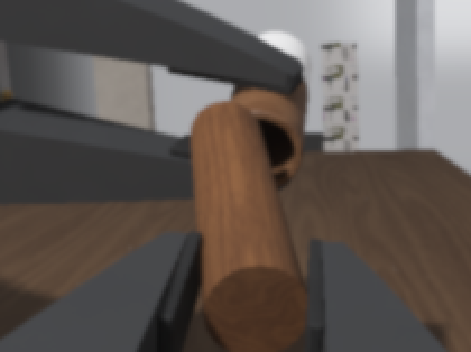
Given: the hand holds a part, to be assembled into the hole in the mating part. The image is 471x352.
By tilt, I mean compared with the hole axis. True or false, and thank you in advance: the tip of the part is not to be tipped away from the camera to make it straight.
True

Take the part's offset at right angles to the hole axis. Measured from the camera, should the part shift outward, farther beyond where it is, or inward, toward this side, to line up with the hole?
Outward

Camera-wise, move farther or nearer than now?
Farther

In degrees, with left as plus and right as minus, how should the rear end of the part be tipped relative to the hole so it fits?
+9°

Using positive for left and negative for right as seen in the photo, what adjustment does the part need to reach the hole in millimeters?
-9.6 mm

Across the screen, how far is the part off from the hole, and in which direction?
9.6 mm to the left

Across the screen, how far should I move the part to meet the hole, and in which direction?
9.6 mm to the right
